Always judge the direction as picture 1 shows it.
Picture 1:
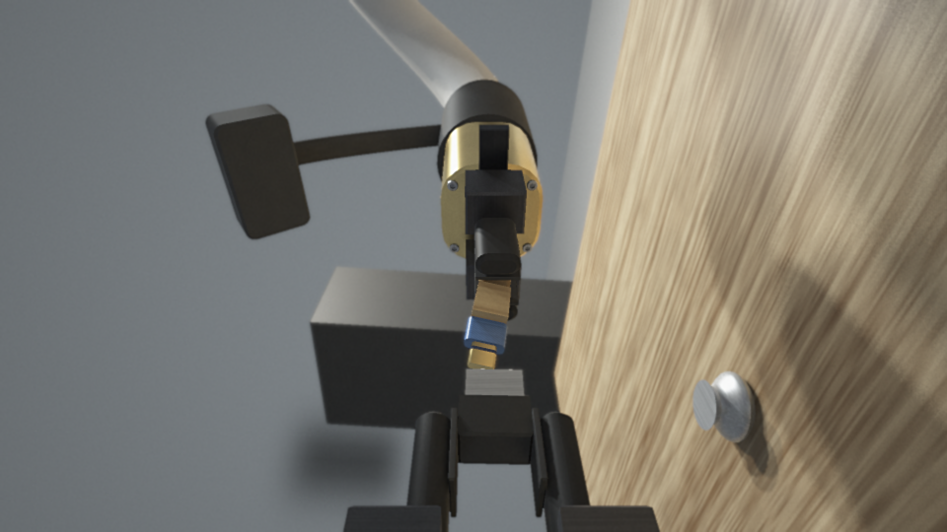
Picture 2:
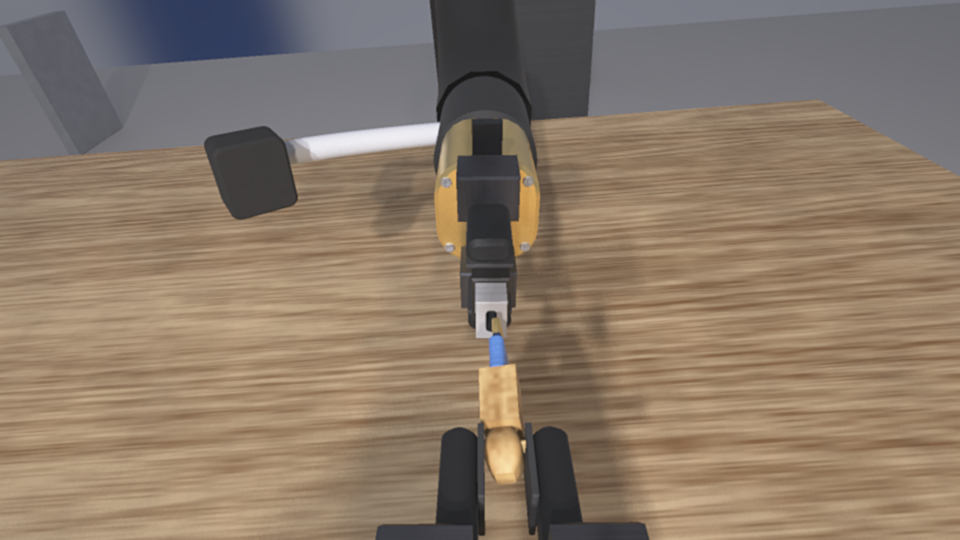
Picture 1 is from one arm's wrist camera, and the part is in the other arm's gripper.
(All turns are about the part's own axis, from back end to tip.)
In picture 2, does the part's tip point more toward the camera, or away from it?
away
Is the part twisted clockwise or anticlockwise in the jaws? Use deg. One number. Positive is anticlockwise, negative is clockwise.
-10
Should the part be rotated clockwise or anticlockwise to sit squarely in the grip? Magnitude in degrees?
10° anticlockwise
